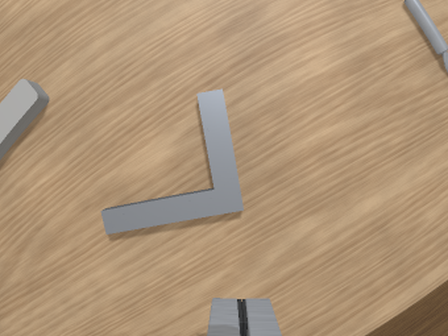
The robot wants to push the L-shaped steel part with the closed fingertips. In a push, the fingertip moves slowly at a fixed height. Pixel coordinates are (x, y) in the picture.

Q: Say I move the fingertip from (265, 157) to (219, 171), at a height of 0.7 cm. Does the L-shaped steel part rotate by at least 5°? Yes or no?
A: No
